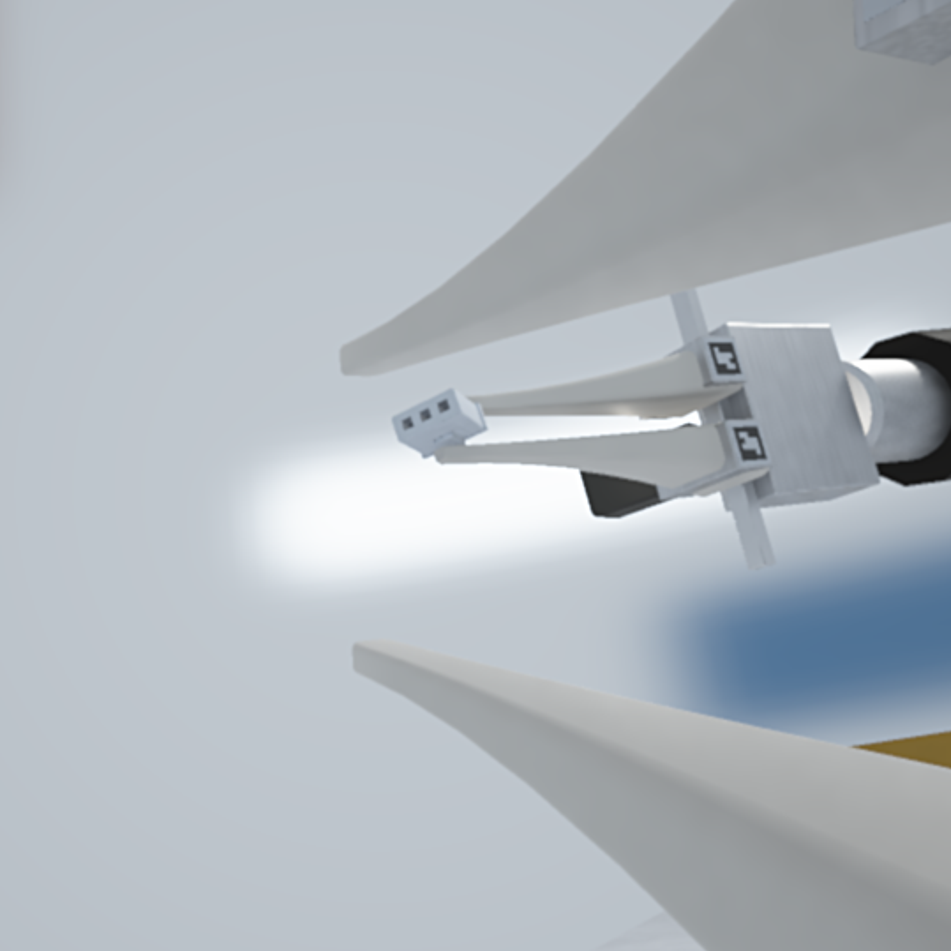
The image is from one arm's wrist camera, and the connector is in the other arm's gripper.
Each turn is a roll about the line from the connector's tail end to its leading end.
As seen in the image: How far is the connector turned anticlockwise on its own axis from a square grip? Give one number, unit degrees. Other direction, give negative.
8

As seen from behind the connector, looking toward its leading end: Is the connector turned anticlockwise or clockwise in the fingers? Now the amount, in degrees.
clockwise, 8 degrees

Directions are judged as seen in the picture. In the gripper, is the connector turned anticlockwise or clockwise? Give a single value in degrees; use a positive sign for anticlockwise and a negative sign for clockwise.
8

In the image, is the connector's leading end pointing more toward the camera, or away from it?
toward
